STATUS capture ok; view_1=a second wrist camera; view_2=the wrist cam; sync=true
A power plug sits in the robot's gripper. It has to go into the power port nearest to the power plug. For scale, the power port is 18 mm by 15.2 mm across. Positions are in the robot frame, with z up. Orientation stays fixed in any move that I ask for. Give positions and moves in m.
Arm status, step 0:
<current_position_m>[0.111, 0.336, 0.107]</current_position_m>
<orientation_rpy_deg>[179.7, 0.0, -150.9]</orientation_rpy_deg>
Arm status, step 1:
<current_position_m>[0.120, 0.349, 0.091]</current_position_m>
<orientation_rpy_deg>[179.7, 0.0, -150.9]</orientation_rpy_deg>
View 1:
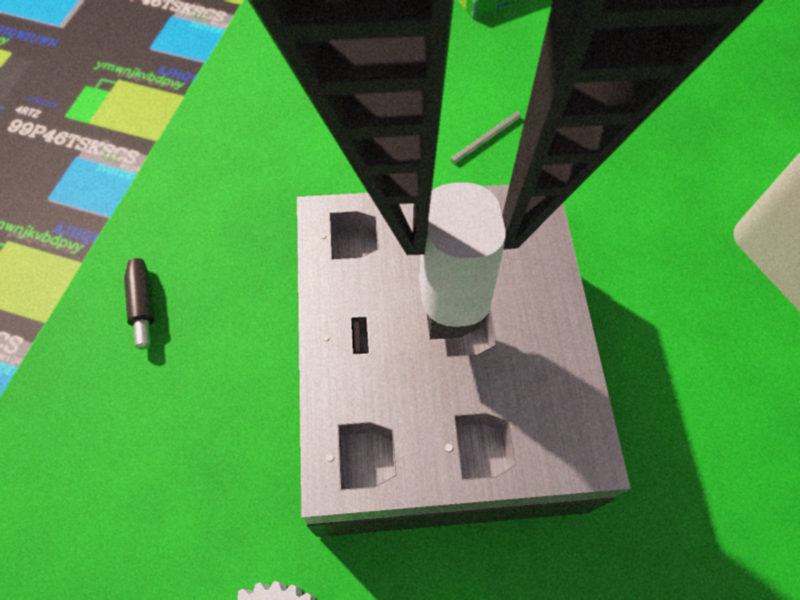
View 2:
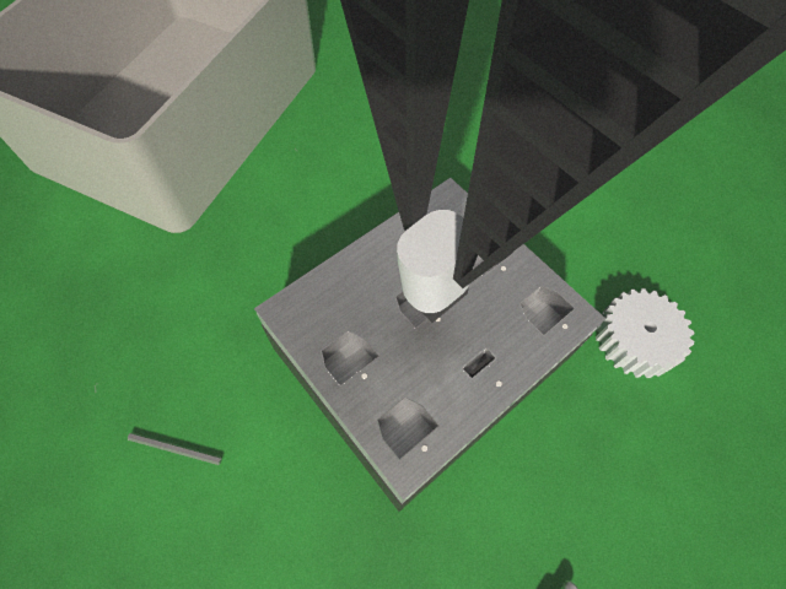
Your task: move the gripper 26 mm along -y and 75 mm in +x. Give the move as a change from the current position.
[0.075, -0.026, 0.000]
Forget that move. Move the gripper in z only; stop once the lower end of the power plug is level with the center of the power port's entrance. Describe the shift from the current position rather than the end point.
[0.000, 0.000, -0.014]
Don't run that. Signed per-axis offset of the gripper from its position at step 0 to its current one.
[0.009, 0.013, -0.016]
